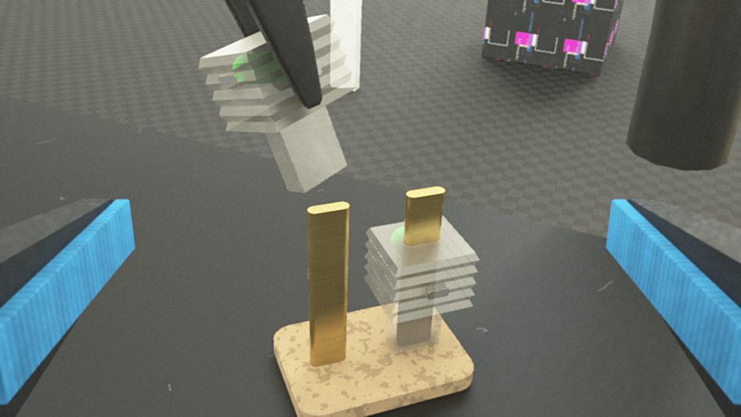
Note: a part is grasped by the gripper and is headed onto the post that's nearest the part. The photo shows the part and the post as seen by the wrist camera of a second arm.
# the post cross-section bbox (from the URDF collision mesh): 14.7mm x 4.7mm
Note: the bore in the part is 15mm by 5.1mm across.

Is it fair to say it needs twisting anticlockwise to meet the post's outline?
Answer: No
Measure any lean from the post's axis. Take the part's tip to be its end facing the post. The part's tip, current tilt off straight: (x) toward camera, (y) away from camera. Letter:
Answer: x
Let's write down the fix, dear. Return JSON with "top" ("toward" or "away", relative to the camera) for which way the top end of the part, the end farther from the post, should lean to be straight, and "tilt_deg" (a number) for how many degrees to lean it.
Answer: {"top": "toward", "tilt_deg": 8}
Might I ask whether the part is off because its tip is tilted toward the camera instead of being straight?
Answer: Yes
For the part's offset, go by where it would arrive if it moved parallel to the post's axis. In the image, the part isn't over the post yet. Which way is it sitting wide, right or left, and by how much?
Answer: Left, 3 mm
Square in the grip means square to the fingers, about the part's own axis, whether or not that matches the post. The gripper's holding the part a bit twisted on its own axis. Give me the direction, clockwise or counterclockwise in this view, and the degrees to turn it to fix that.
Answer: Clockwise, 23°
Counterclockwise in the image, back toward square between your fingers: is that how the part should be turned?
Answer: No
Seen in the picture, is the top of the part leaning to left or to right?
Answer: left
